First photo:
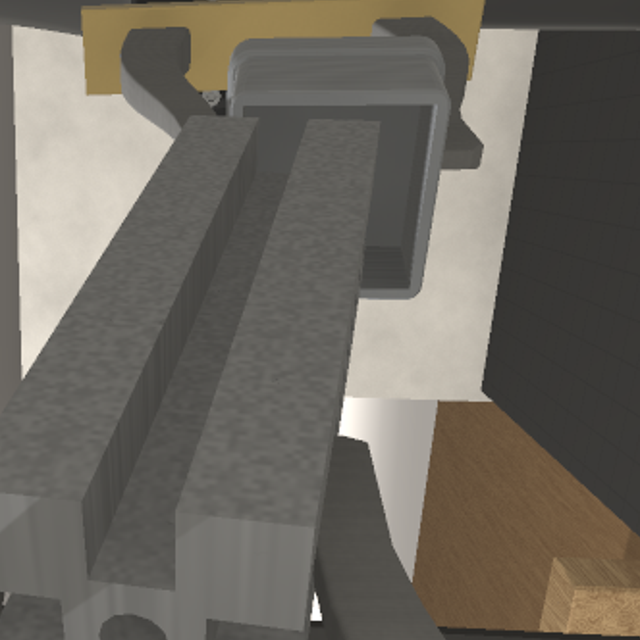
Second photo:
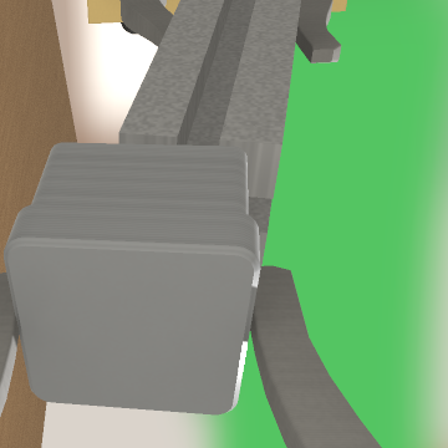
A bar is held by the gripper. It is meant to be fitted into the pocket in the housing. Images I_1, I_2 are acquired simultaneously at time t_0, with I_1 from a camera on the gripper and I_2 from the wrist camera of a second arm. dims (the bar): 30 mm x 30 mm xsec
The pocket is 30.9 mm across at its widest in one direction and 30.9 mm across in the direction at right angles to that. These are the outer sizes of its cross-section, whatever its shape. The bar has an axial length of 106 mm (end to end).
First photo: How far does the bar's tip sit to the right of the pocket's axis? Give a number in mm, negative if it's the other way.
-9

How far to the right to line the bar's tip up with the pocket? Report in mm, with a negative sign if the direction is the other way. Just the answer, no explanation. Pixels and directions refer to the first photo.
+9

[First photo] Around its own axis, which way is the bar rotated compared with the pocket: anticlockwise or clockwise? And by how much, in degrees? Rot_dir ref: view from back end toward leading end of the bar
clockwise, 0.1 degrees

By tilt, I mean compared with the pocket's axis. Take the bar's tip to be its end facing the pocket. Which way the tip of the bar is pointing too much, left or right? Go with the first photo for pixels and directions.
It points too much to the right.

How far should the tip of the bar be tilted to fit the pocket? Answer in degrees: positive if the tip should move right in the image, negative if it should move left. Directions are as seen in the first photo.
-6.4°
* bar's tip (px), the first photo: (277, 213)
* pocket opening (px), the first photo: (330, 202)
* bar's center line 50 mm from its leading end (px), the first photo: (231, 351)
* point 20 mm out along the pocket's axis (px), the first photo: (334, 247)
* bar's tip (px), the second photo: (193, 208)
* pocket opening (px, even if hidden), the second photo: (146, 226)
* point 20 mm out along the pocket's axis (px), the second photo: (154, 171)
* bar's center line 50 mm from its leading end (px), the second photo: (224, 96)
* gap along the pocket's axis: 6 mm
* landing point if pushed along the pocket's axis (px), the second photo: (192, 227)
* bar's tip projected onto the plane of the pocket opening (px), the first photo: (278, 200)

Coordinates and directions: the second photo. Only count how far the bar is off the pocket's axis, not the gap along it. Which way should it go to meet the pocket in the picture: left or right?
Left

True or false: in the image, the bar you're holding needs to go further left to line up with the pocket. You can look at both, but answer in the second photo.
True

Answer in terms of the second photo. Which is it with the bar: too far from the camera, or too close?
Too close to the camera, 1 mm.

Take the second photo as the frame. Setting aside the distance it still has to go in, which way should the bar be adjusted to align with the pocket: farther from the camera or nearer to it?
Farther
